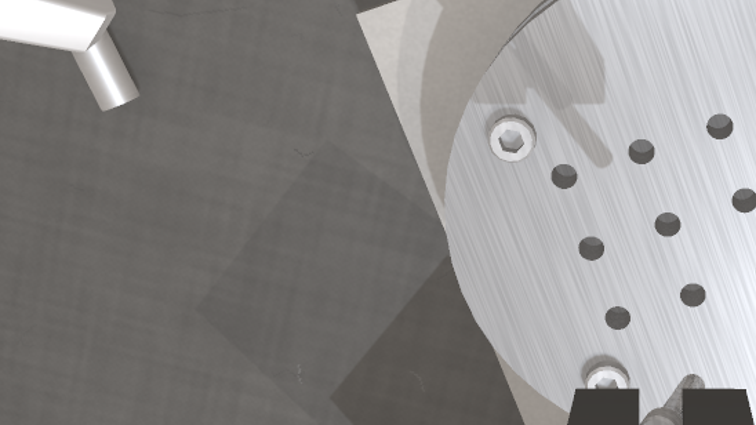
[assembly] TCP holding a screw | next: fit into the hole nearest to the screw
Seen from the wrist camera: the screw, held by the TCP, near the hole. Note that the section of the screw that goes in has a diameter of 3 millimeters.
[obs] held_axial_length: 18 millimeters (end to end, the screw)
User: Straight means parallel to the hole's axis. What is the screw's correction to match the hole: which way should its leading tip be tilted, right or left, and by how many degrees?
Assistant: Left, 12.6 degrees

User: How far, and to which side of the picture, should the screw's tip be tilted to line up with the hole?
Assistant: 12.6° to the left

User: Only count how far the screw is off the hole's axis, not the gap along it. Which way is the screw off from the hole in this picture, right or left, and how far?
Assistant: Left, 0.7 mm

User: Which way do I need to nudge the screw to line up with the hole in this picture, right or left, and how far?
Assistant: Right, 0.7 mm

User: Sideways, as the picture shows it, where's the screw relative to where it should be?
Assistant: Too far left

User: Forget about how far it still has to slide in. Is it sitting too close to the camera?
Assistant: Yes

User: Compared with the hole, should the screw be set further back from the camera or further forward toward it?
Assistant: Further back

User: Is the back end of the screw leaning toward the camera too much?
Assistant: Yes

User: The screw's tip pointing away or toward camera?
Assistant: away
